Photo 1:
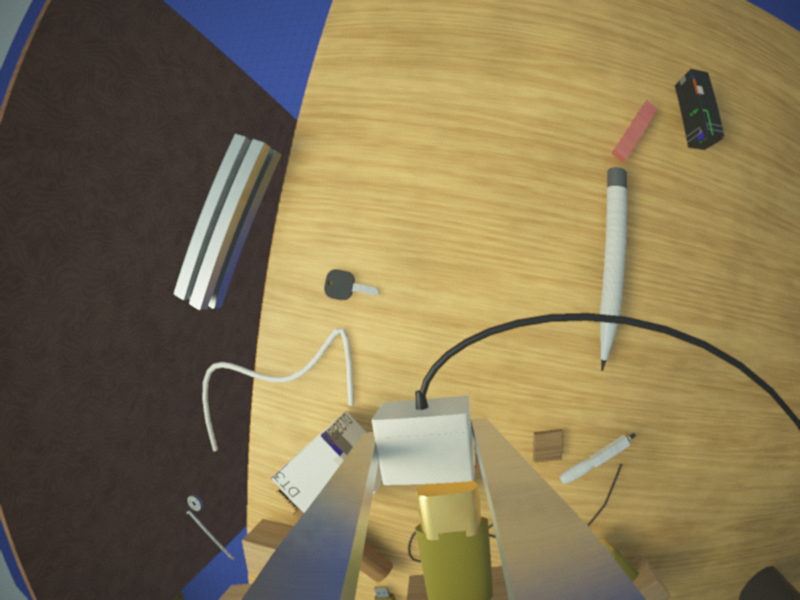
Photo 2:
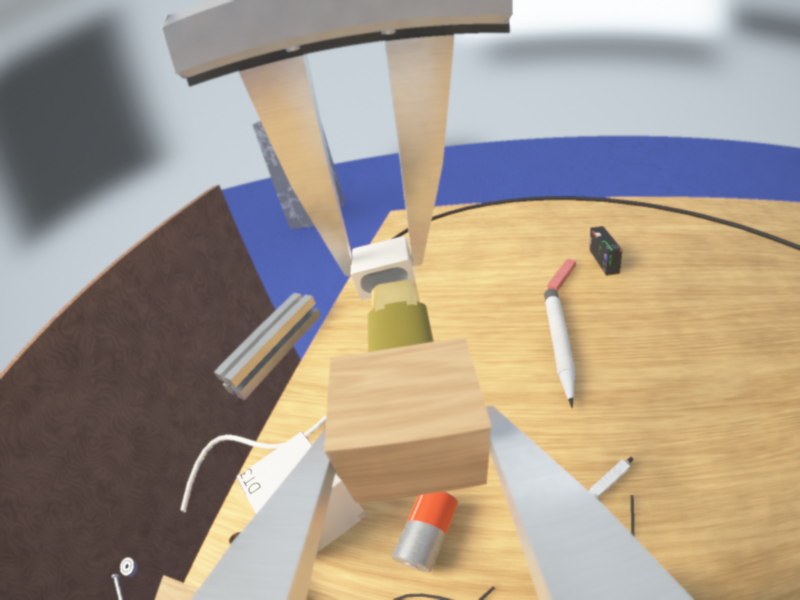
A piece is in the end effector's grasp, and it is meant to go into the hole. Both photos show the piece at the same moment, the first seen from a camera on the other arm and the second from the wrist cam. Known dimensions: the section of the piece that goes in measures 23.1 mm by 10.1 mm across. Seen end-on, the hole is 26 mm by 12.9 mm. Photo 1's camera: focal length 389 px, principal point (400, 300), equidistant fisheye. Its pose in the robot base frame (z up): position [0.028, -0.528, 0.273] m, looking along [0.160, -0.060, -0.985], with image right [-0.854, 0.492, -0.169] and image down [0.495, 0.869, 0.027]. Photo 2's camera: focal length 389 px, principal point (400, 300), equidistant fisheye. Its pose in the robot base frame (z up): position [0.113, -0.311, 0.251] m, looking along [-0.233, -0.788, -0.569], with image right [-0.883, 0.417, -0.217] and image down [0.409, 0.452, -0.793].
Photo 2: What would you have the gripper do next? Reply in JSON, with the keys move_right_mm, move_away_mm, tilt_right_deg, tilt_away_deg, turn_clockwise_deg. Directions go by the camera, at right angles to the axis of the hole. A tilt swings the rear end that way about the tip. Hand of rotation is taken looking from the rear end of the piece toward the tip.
{"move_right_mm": -4.9, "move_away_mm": -0.2, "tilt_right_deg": -1, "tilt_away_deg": 1, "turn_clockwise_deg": -6}
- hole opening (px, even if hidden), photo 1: (430, 470)
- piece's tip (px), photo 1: (446, 488)
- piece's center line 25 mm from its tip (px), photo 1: (453, 539)
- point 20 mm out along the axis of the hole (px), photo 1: (436, 514)
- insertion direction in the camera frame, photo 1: [-0.14, -0.99, -0.06]
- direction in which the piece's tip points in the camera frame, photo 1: [-0.15, -0.99, -0.04]
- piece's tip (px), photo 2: (394, 289)
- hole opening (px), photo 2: (384, 280)
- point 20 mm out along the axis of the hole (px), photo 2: (385, 304)
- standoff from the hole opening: 0.86 cm
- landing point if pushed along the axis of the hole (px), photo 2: (393, 280)
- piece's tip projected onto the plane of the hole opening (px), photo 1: (444, 468)

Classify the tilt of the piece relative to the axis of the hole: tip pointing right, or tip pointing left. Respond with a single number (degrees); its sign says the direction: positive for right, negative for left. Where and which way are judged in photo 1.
-1

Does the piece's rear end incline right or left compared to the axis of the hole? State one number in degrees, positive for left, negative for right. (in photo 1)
-1
